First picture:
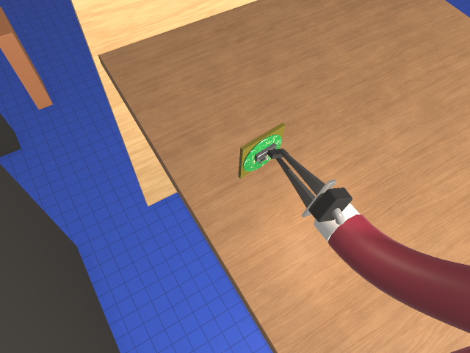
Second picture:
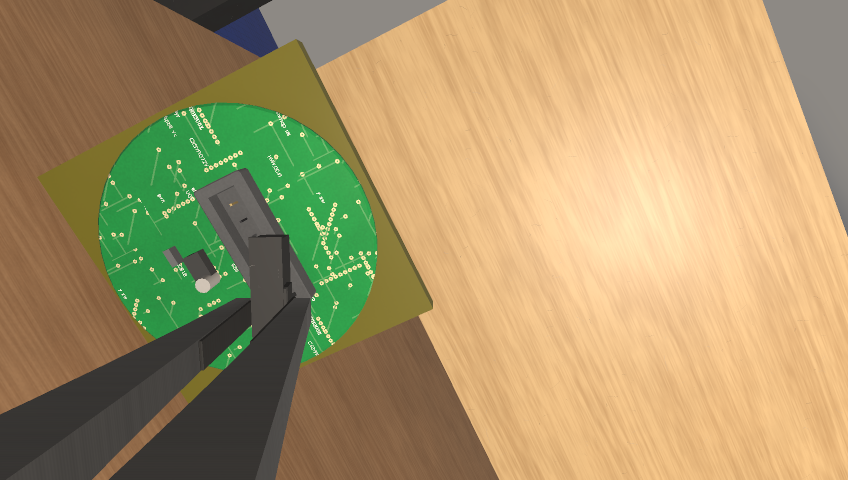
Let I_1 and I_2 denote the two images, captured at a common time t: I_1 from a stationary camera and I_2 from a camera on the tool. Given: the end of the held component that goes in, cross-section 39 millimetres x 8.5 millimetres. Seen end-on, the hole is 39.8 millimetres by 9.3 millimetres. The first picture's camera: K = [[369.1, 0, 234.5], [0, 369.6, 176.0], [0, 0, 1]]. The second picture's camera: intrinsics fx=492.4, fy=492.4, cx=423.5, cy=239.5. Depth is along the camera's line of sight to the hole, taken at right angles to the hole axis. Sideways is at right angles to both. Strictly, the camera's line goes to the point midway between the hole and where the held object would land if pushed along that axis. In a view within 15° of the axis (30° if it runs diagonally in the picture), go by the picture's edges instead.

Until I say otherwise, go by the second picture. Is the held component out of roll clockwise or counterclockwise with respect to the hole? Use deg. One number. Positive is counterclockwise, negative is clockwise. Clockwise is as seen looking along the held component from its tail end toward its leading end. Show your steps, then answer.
Across its leading end, its midline runs from [263, 296] to [291, 295]
Matched to the hole, that would run from [265, 302] to [289, 289]
So it's rolled about 26° clockwise
So: -26
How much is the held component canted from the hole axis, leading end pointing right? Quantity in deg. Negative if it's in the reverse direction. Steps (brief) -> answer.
Leading end at [277, 296]
10 mm back along its center line: [271, 303]
If it were straight, that would be at [267, 308]
The difference has a component of 4.3 px right
At about 3.37 px/mm, that's 4.3 / 3.37 = 1.3 mm
Its tail end leans asin(1.3 / 10) = 7° that way, so its leading end points left
So: -7
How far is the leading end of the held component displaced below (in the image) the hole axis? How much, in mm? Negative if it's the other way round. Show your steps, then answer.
Leading end at [277, 296], hole at [253, 247]
Gap along the axis ≈ 4.3 mm
Pushed straight in, it lands at [281, 291]
Its miss has a component of 43.5 px toward the bottom of the picture
Scale that way ≈ 2.99 px/mm
Offset = 43.5 / 2.99 = 14.5 mm
So: 14.5
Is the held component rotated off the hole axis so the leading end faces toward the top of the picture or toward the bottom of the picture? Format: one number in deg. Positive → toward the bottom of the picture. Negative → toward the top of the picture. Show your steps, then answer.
Leading end at [277, 296]
10 mm back along its center line: [271, 303]
If it were straight, that would be at [267, 308]
The difference has a component of 4.4 px toward the top of the picture
At about 3.18 px/mm, that's 4.4 / 3.18 = 1.4 mm
Its tail end leans asin(1.4 / 10) = 8° that way, so its leading end points toward the bottom of the picture
So: 8
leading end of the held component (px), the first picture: [275, 150]
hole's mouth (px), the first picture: [266, 153]
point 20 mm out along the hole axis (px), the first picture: [273, 161]
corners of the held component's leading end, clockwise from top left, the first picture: [268, 150], [283, 148], [281, 151], [266, 153]
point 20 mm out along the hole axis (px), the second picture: [228, 266]
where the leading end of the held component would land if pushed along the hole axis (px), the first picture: [273, 149]
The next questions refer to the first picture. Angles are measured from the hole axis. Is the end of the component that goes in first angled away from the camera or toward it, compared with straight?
away
